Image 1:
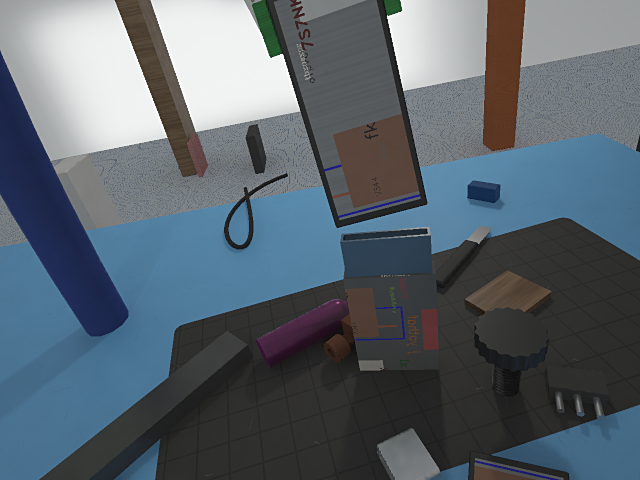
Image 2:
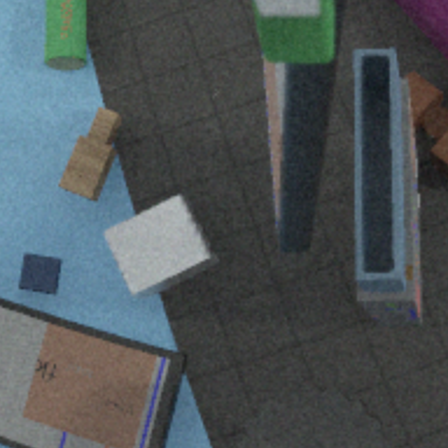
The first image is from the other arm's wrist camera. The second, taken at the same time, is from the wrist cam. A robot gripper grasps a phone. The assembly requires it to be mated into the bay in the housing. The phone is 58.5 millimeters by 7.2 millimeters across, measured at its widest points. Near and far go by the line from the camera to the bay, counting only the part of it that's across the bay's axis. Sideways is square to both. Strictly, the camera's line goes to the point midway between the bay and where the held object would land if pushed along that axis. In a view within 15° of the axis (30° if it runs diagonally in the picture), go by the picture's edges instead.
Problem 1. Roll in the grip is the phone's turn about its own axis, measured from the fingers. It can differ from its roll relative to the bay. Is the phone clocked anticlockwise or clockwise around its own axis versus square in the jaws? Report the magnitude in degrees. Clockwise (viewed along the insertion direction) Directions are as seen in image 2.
anticlockwise, 6°
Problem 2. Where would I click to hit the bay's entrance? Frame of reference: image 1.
[384, 234]
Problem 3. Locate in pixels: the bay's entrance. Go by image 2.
[376, 160]
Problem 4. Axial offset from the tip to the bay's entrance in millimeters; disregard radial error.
27 mm
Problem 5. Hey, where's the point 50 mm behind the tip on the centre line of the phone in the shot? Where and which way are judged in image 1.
[360, 137]
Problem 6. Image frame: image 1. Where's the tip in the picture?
[380, 215]
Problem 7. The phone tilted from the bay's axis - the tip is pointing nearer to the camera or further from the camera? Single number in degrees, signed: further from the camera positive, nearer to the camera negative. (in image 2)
-4
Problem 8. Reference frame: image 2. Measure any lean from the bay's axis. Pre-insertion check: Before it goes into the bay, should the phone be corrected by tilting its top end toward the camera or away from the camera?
Its top end should be tilted 4° toward the camera.
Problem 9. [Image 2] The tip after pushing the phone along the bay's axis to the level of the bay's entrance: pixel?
[299, 163]
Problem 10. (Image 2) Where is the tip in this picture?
[283, 136]
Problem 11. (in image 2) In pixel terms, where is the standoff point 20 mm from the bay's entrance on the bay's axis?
[370, 140]
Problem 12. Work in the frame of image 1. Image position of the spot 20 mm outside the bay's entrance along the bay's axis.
[381, 209]
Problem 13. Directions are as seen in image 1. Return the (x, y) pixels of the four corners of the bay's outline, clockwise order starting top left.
[343, 234], [427, 228], [428, 234], [342, 240]
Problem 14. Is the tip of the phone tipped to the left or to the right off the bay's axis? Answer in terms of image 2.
left
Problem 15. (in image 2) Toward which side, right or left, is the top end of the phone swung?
right
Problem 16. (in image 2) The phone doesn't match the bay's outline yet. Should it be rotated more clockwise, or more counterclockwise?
It should be rotated more clockwise.
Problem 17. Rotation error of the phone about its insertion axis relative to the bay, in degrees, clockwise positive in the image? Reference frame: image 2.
-6
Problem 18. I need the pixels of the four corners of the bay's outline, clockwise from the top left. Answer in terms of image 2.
[360, 55], [389, 54], [394, 272], [362, 273]
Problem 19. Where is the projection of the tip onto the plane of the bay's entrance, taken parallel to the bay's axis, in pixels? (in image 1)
[384, 250]
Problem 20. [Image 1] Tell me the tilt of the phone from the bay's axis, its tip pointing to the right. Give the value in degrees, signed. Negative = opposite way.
8
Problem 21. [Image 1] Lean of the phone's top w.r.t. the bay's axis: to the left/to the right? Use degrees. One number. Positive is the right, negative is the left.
-8
